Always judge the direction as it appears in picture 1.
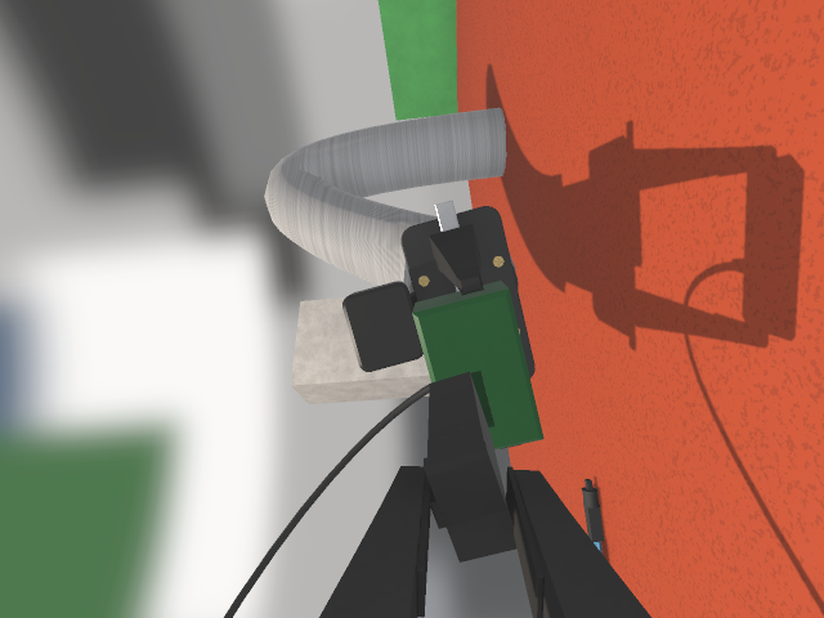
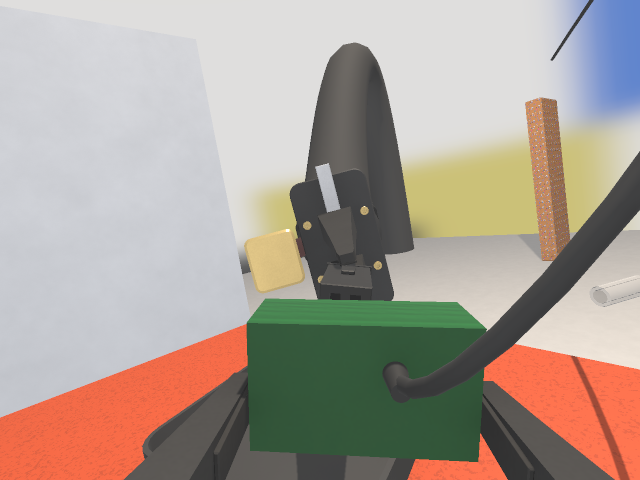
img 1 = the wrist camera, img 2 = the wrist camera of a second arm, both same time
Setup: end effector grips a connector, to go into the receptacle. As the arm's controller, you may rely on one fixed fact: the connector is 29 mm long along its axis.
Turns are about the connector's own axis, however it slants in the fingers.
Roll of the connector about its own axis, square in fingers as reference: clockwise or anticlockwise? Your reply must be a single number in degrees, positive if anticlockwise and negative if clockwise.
18
